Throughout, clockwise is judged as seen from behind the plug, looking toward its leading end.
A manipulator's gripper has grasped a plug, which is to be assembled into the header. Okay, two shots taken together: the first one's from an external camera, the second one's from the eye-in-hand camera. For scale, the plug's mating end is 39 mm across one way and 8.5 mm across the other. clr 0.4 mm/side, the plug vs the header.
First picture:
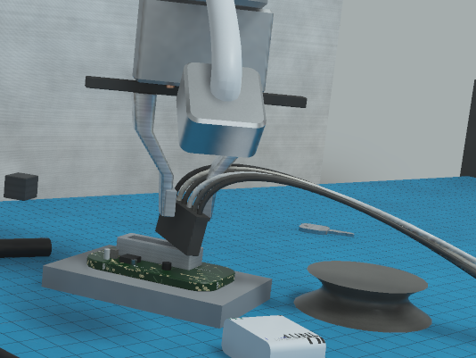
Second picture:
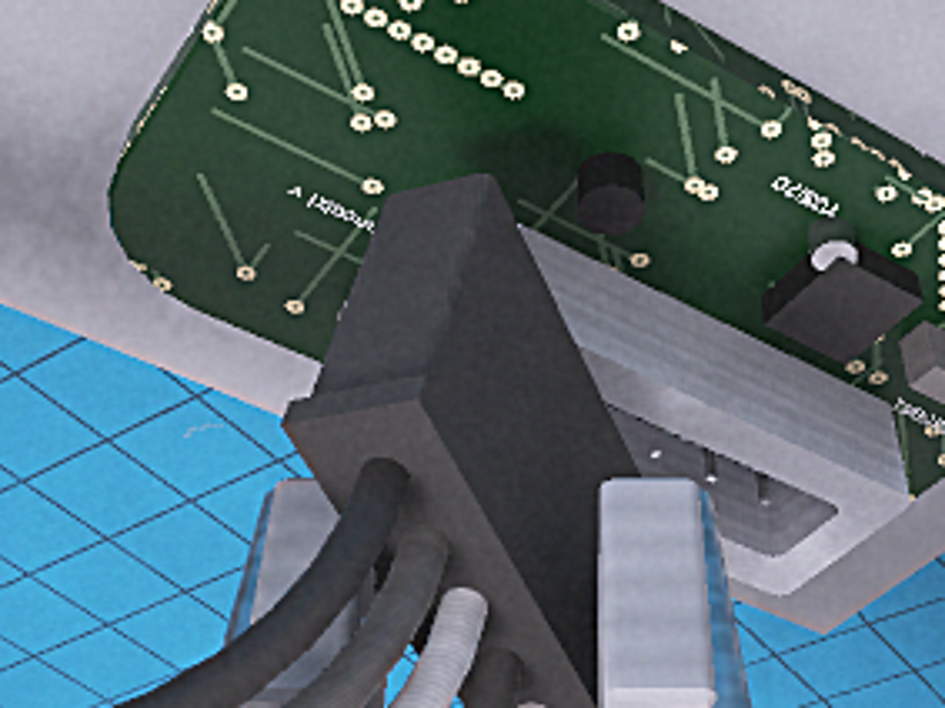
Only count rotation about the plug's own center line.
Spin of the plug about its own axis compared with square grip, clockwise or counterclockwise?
Counterclockwise
